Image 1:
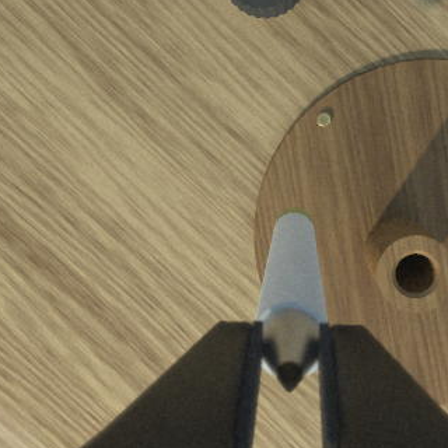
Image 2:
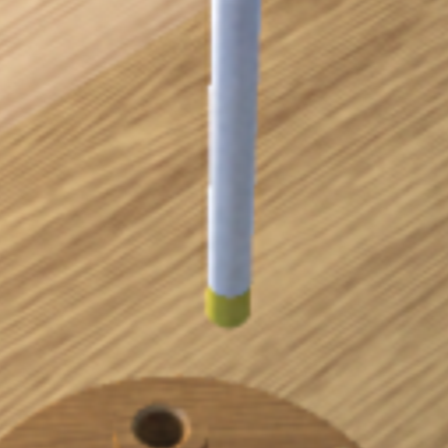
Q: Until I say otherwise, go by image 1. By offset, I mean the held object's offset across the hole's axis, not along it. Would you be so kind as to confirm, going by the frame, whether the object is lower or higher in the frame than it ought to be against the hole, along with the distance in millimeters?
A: Higher, 16.7 mm
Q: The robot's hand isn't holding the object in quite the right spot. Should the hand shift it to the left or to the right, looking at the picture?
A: It should shift it to the right.
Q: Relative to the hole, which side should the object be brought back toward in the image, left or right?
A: Right
